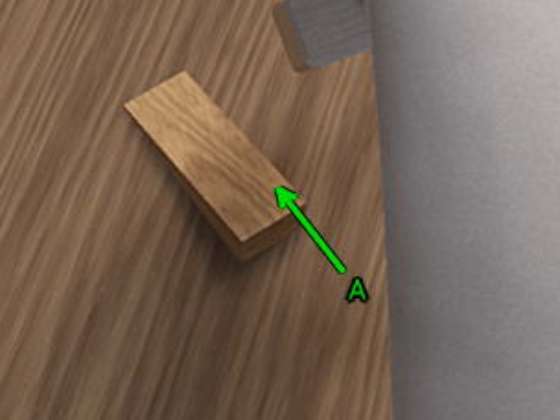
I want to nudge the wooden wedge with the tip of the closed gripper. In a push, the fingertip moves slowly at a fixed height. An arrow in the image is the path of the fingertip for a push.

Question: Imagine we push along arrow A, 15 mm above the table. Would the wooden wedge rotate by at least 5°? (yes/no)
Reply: yes
